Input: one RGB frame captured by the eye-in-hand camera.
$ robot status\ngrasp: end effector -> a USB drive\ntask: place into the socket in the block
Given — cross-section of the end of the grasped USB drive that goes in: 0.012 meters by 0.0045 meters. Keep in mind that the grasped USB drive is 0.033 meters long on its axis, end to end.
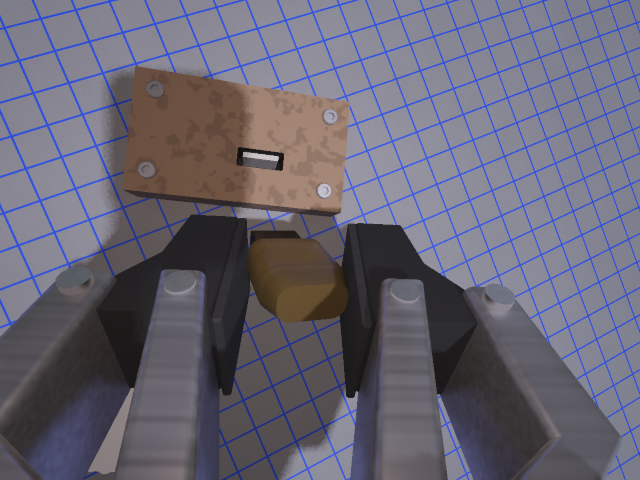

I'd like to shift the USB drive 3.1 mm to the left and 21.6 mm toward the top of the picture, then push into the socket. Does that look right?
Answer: Not yet. Tilt the USB drive's tail end 9.7° to the left and 23.3° toward the top of the picture, pivoting on its tip. Turn it 3.6° clockwise, as seen from its tail end. Then make that move, and guide it straight in.
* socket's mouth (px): x=260, y=159
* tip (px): x=272, y=238
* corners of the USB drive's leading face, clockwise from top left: x=250, y=230, x=295, y=230, x=293, y=245, x=249, y=246
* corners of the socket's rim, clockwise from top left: x=237, y=146, x=284, y=153, x=282, y=171, x=236, y=165
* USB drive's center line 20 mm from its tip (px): x=294, y=272
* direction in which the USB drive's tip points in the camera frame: [-0.34, -0.37, 0.86]

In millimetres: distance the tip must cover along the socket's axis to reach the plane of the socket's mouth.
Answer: Unclear from nearly end-on: about 0 to 10 mm. A side view would help.
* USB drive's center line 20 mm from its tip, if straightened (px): x=279, y=235
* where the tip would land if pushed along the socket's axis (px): x=271, y=238
